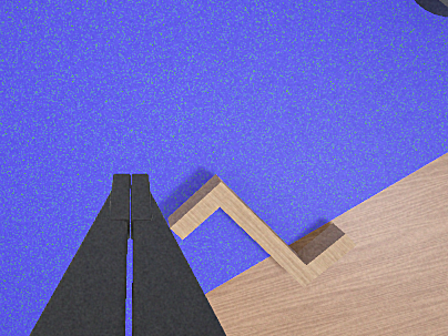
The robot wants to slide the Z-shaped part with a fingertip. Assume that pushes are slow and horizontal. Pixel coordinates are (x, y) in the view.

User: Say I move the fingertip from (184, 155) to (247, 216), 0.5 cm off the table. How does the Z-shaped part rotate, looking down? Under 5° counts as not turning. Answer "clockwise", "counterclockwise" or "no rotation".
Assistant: no rotation
